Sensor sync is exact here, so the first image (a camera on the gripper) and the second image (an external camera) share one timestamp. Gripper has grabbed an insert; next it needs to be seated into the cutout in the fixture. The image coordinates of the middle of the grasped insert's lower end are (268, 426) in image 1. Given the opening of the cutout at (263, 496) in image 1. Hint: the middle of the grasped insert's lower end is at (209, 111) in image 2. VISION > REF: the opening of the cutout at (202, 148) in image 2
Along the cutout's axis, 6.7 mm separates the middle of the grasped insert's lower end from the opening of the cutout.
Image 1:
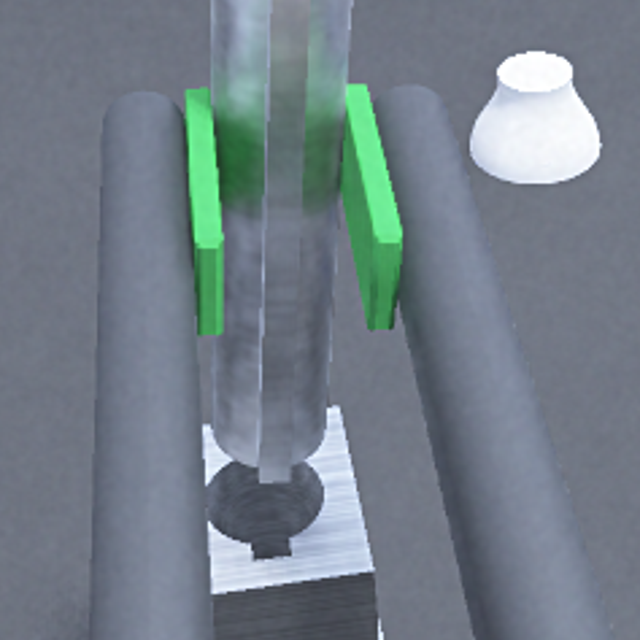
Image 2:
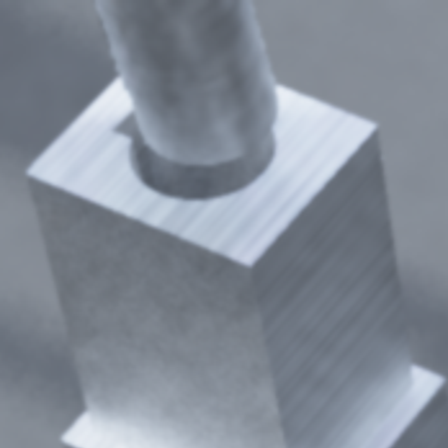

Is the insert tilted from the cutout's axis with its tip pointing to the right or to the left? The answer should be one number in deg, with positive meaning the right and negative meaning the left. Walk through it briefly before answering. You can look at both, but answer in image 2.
Tip at (209, 111)
10 mm back along its center line: (181, 25)
If it were straight, that would be at (190, 16)
The difference has a component of 10.7 px to the left
At about 13.11 px/mm, that's 10.7 / 13.11 = 0.8 mm
Its back end leans asin(0.8 / 10) = 5° that way, so its tip points to the right
Answer: 5
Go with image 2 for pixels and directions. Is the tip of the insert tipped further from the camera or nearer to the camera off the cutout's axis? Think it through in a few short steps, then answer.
If it were straight, the insert would be seen about 48° from end-on
It's seen about 43° from end-on
Its back end leans 48 - 43 = 5° nearer to the camera, so its tip points further from the camera
Answer: Further
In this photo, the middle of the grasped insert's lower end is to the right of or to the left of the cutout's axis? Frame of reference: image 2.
Right
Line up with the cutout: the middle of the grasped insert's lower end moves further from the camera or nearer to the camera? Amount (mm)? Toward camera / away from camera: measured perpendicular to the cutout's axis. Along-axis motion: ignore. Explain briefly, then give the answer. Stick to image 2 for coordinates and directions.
Image 2: tip at (209, 111), cutout at (202, 148)
Image 1: tip at (268, 426), cutout at (263, 496)
Let g be the gap along the axis, d the offset away from image 2's camera, and s the offset to the right in image 2
s ≈ 1.1 mm
In image 2 it looks 2.9 mm out along the axis: 0.73 g + 0.68 d = 2.9
In image 1 it looks 6.6 mm out along the axis: 0.67 g - 0.5 d + 0.54 s = 6.6
Solving: g = 6.7 mm, d = -3.0 mm
Answer: Further, 3.0 mm
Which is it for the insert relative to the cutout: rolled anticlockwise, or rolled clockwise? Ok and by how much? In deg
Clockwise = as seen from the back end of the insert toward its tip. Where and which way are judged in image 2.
Clockwise, 2 deg
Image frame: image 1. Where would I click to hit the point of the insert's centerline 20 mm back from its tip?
(273, 266)
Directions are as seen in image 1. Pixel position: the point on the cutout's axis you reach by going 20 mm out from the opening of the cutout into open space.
(242, 347)
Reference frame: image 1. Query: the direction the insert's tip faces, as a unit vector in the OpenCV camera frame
[0.00, 0.81, 0.58]
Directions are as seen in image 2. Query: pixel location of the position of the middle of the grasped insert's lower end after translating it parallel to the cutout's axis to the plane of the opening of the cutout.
(221, 171)
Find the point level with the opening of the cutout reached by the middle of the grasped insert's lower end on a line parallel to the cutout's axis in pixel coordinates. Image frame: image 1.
(274, 473)
